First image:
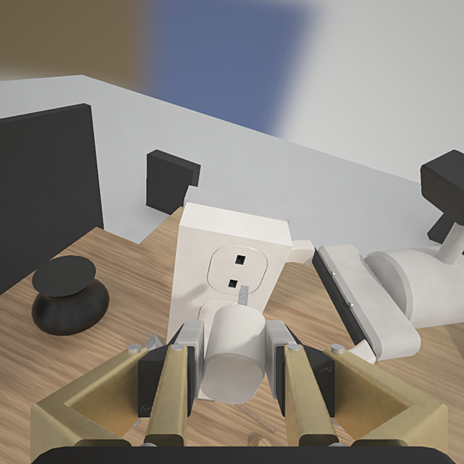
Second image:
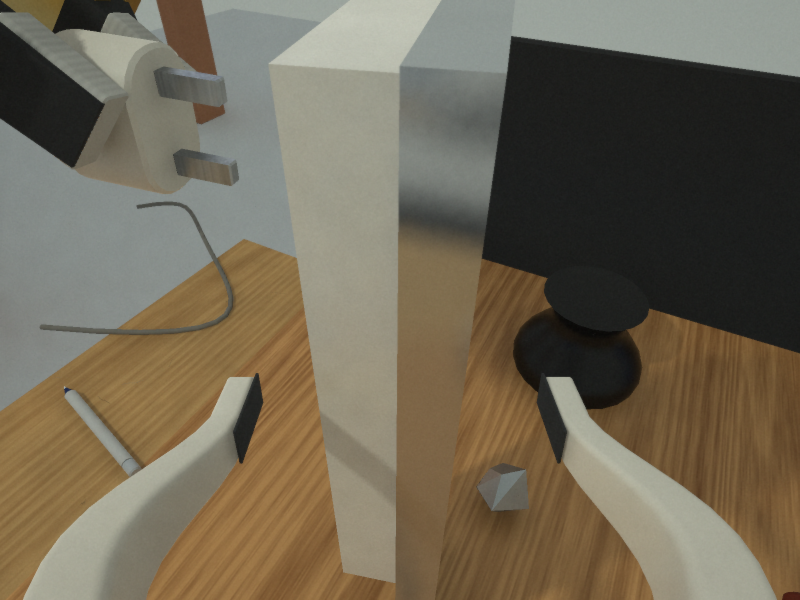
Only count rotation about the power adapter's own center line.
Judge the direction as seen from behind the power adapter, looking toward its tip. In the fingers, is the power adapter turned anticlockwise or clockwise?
Clockwise
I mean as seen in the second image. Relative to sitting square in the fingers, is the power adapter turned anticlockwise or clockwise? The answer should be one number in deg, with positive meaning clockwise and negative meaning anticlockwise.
-10.9
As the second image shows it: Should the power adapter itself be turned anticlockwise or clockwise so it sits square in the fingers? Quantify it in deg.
10.9° clockwise
